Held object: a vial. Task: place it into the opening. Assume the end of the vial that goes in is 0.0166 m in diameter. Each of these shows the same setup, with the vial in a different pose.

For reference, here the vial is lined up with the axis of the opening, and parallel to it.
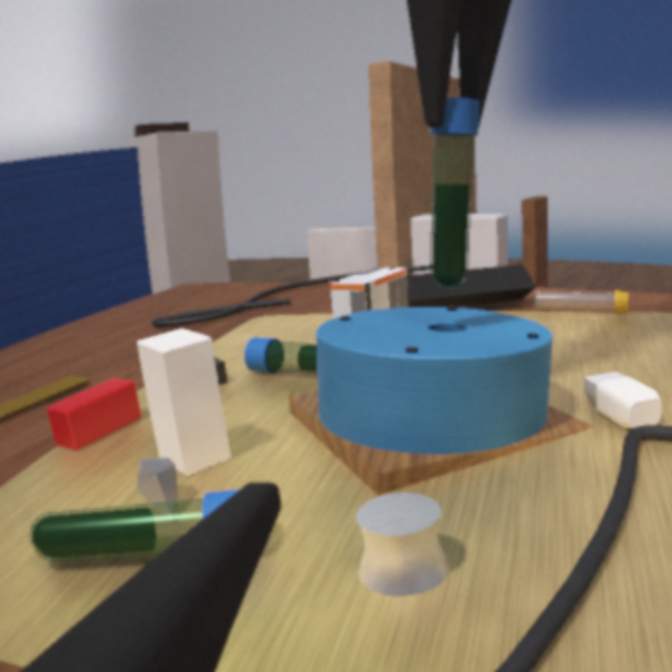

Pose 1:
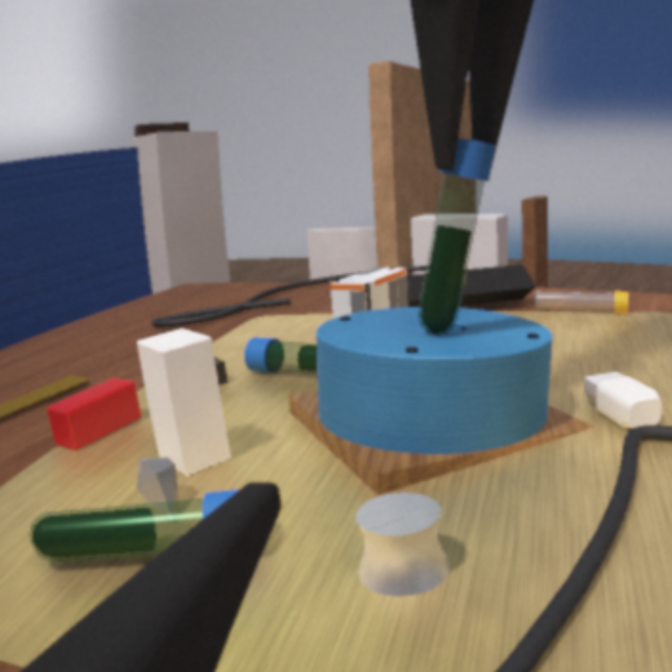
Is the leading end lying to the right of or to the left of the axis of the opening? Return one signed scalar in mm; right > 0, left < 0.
-5.5
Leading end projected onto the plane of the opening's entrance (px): (434, 334)

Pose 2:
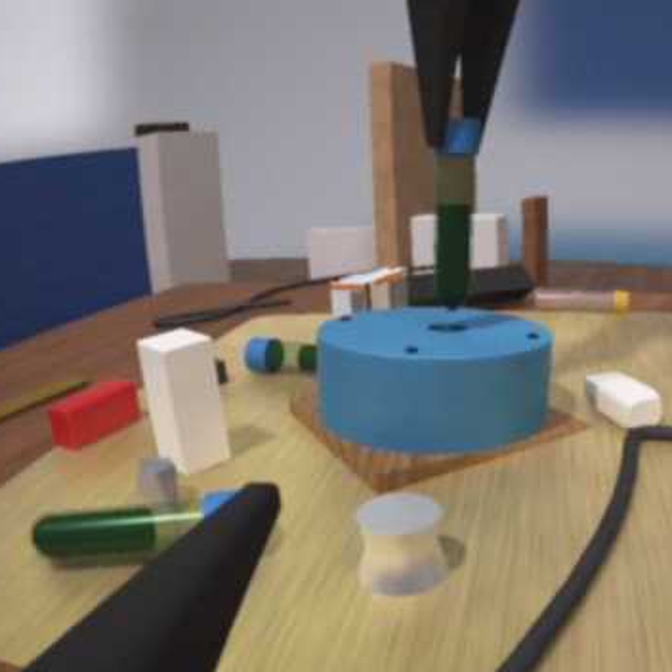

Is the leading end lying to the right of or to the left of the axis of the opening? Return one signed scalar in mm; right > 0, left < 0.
+1.8
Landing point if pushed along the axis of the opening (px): (451, 328)

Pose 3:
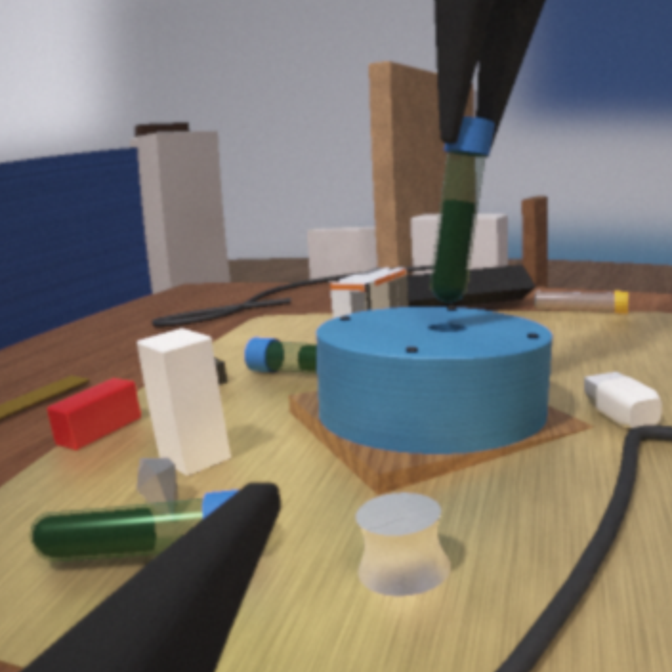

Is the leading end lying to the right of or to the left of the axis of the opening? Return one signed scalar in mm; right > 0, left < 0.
-0.8
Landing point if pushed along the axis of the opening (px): (445, 325)

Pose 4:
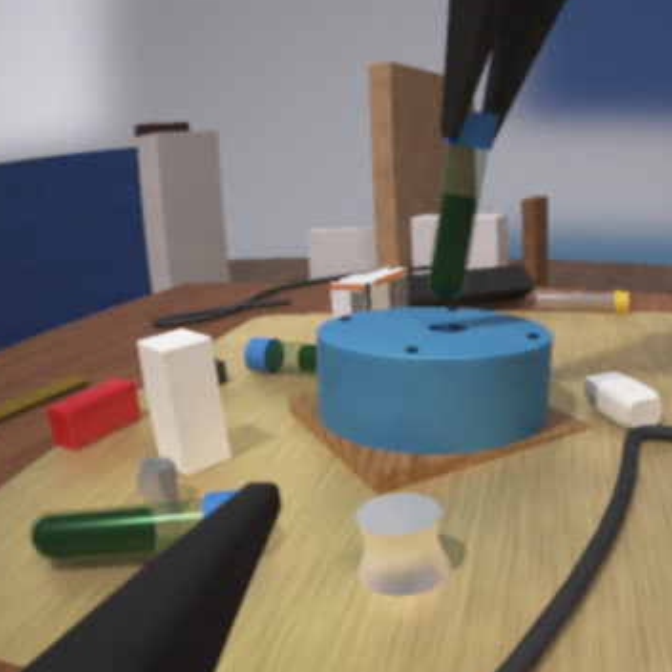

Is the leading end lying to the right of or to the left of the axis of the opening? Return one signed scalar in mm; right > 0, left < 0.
-1.8
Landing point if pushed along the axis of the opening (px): (443, 328)

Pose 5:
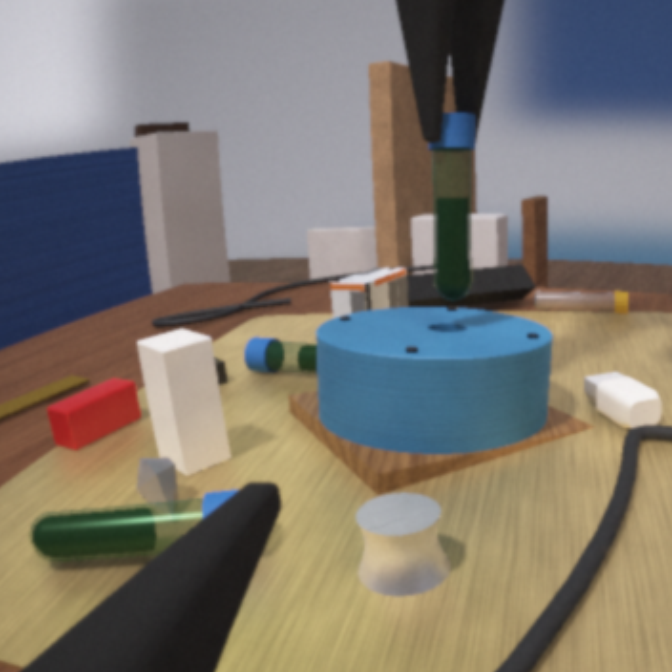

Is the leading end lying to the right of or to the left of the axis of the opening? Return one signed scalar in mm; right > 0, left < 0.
+2.3
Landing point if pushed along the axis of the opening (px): (452, 326)
